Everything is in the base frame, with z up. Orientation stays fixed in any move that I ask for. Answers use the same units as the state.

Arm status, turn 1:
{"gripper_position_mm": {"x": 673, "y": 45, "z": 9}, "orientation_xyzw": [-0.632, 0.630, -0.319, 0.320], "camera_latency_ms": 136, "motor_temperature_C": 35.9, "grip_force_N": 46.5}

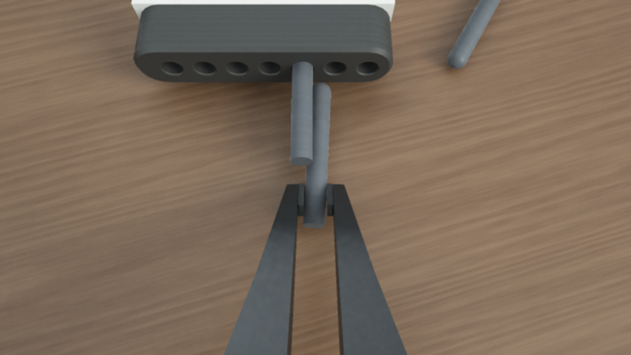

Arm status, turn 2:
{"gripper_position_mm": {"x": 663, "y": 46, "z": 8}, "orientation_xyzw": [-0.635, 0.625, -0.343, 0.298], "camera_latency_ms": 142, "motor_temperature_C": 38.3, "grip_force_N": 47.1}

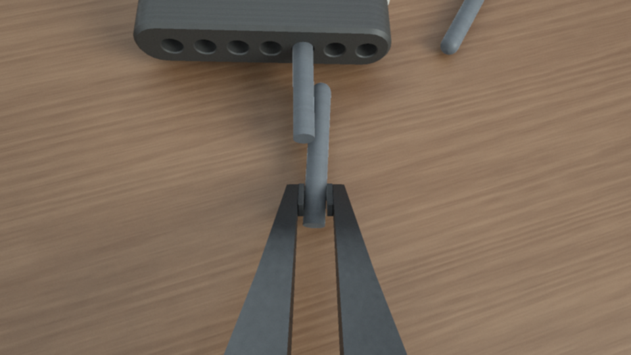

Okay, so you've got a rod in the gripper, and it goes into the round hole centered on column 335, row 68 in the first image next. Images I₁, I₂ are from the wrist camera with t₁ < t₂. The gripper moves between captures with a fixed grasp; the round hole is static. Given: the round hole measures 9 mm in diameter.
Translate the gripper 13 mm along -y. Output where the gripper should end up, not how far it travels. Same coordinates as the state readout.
{"x": 663, "y": 33, "z": 8}
